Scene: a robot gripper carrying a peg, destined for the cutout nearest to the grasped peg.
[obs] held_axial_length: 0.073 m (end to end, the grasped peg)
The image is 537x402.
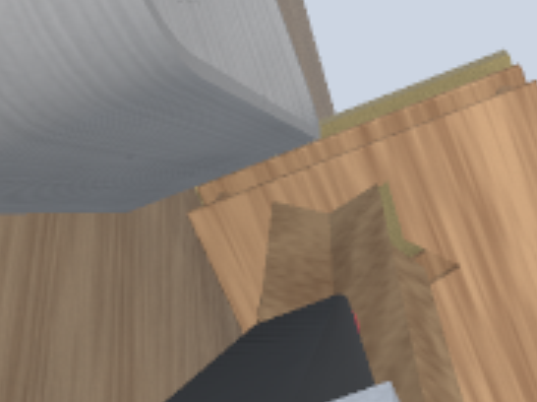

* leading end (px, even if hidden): [337, 255]
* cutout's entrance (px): [360, 272]
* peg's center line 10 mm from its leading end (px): [339, 278]
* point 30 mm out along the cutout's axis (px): [368, 348]
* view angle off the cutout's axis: 28°
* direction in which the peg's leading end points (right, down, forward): [-0.01, -0.24, 0.97]
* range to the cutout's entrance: 18.8 cm
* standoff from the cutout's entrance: 11.2 mm
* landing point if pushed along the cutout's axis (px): [336, 232]
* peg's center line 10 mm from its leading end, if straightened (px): [338, 278]
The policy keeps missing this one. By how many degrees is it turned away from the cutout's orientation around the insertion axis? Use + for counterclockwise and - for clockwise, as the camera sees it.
-12°
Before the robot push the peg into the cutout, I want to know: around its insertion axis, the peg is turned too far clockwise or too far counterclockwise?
Too far clockwise
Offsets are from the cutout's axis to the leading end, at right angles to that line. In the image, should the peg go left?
No
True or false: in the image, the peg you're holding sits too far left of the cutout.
True
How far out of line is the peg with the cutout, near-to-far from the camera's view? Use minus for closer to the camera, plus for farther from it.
-10.1 mm
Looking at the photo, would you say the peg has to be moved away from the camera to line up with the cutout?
Yes
